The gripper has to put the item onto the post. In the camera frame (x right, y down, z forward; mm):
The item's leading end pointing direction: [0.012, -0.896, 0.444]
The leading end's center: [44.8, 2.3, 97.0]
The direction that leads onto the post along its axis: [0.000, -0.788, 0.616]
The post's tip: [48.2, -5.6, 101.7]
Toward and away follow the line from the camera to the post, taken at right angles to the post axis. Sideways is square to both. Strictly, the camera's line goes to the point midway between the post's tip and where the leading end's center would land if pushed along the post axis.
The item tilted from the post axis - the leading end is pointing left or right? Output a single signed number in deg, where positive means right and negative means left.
7
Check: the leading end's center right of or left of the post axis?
Left
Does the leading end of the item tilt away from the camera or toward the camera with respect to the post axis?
Toward
